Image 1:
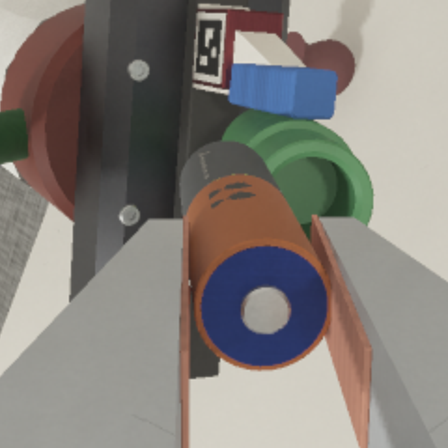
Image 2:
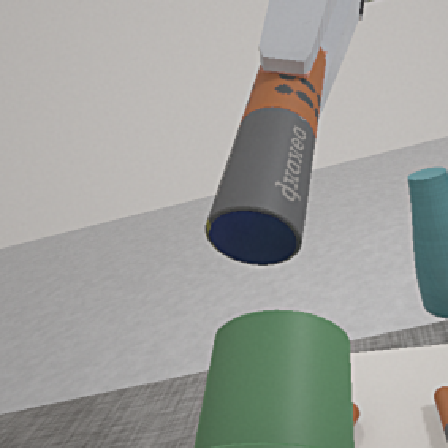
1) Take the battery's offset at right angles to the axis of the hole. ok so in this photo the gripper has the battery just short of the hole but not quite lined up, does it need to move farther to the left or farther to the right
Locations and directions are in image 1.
farther to the right

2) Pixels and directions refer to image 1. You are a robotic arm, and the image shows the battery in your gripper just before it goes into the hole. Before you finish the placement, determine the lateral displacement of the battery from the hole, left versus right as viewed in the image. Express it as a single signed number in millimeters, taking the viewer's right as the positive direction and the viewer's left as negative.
-15.4 mm

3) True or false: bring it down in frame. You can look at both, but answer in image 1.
True

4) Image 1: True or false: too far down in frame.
False

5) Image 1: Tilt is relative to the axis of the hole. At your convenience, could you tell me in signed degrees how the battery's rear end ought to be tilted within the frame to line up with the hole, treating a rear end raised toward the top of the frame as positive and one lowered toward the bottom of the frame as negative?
+4°

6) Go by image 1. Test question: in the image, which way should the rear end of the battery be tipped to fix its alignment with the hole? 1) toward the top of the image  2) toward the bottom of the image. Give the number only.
1
